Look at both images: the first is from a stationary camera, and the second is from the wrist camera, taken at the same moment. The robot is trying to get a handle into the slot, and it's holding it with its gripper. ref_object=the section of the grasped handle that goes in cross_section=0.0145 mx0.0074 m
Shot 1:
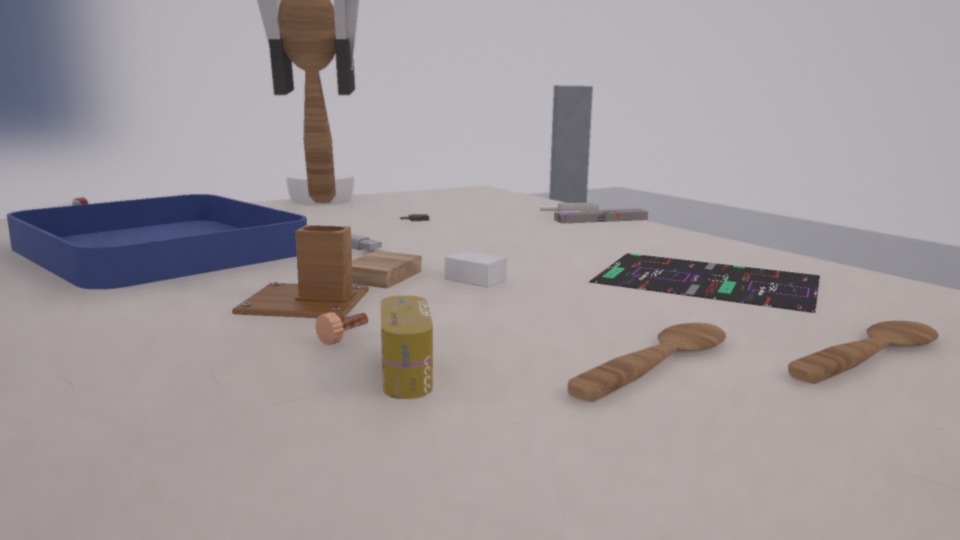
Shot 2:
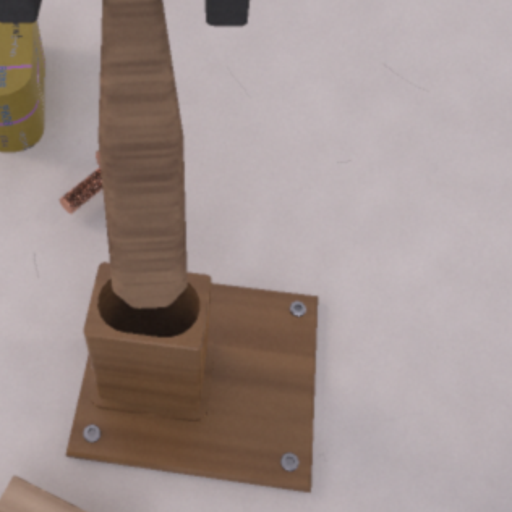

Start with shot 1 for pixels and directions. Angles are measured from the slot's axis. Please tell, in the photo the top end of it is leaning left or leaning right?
left
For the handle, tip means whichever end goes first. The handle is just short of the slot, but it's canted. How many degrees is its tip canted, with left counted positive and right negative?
-2°
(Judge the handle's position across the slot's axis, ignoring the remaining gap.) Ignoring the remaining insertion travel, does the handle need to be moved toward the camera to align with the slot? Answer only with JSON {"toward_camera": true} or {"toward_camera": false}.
{"toward_camera": true}
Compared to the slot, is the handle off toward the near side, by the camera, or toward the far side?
Toward the far side, 6.6 mm.
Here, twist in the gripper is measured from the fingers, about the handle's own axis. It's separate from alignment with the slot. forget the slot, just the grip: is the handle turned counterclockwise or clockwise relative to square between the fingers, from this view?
counterclockwise
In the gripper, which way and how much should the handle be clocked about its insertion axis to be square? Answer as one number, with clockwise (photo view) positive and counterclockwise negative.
3°
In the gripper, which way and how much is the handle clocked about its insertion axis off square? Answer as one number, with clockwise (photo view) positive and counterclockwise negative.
-3°
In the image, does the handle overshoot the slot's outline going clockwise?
No.
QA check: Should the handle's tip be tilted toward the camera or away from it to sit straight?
The tip should be tilted 21° toward the camera.
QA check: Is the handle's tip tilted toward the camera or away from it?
The tip is tilted 21° away from the camera.
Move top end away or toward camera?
away
